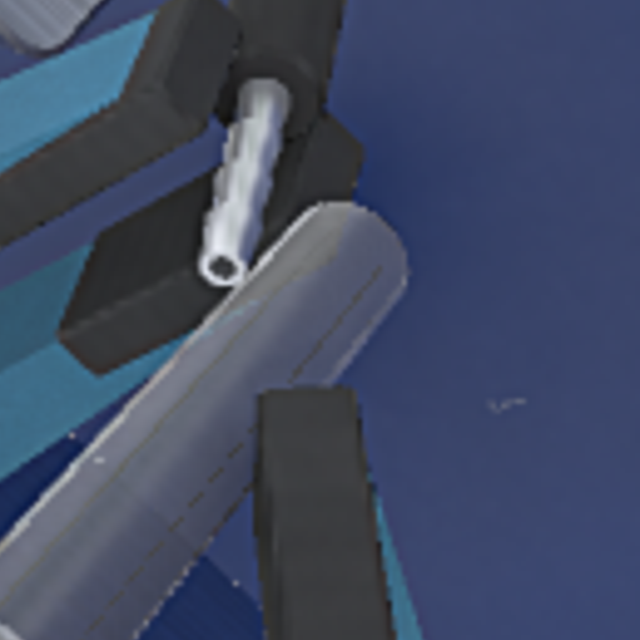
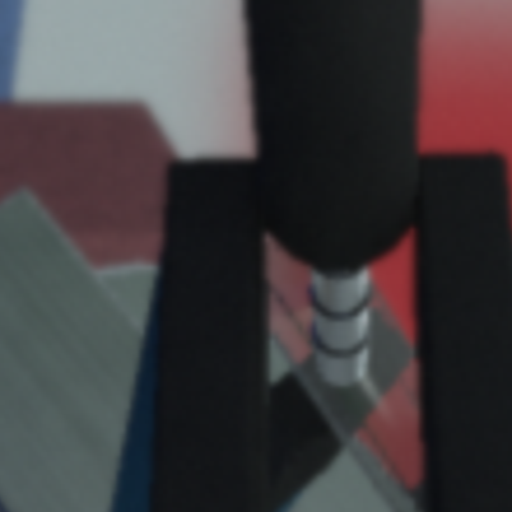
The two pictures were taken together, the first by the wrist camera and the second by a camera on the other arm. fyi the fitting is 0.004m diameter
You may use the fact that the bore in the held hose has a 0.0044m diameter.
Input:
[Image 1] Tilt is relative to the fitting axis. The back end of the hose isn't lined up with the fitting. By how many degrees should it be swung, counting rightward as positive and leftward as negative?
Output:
+16.6°

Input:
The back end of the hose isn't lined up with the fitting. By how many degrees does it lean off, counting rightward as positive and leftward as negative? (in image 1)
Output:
-16.6°

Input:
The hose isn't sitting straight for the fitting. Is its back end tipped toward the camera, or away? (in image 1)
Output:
Toward

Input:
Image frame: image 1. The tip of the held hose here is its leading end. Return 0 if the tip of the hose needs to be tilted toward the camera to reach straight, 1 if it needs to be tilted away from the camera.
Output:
0

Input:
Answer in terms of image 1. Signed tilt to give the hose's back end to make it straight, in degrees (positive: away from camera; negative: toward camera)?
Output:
+8.4°

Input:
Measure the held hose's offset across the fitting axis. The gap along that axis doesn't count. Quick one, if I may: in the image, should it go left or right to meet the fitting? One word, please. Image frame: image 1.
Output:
left

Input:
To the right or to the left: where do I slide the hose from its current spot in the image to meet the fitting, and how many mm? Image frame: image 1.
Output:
To the left, 8.2 mm

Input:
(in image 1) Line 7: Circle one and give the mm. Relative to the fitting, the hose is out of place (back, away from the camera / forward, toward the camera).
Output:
Forward, toward the camera, 4.4 mm

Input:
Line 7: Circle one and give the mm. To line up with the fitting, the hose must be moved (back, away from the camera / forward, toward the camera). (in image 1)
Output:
Back, away from the camera, 4.4 mm

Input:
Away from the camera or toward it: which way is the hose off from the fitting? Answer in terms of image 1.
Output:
toward
